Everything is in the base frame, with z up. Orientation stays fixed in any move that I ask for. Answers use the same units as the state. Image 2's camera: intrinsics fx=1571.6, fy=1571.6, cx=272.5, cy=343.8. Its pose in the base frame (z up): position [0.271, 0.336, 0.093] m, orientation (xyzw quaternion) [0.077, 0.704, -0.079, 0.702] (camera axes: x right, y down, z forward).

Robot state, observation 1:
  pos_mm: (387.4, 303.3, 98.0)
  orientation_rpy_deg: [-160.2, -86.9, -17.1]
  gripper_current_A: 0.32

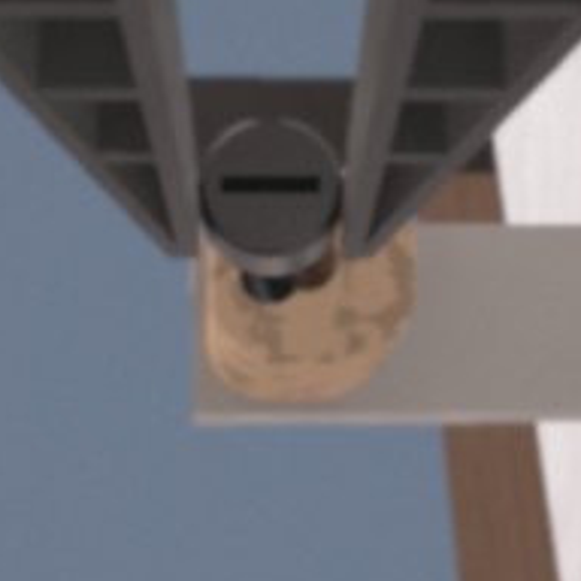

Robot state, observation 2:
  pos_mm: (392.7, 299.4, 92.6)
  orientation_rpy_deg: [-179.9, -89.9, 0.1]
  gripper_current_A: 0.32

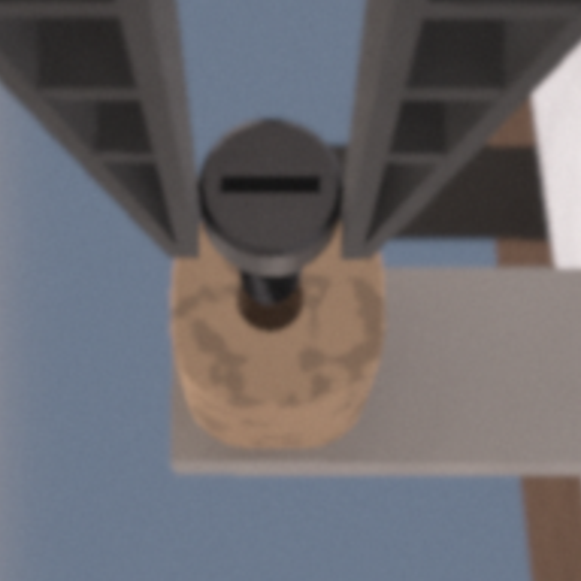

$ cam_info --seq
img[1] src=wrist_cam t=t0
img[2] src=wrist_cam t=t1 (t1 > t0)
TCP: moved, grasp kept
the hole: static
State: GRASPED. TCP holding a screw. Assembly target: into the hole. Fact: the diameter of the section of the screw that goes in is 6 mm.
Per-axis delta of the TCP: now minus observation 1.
(5.3, -3.9, -5.4)

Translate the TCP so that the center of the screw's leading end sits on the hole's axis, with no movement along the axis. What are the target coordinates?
(392.7, 299.3, 92.6)
